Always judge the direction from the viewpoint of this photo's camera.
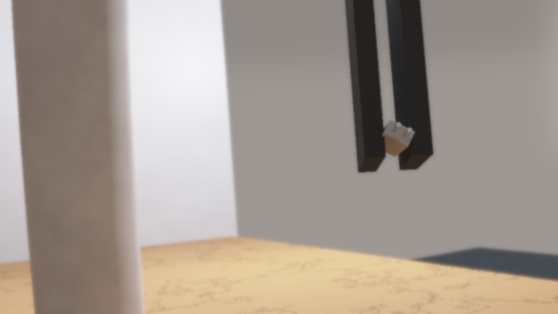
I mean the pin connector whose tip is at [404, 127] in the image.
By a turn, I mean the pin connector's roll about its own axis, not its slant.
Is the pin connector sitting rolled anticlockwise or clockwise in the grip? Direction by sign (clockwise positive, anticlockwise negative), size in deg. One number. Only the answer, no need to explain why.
+28.6

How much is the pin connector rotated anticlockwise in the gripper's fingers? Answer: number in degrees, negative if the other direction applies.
-28.6
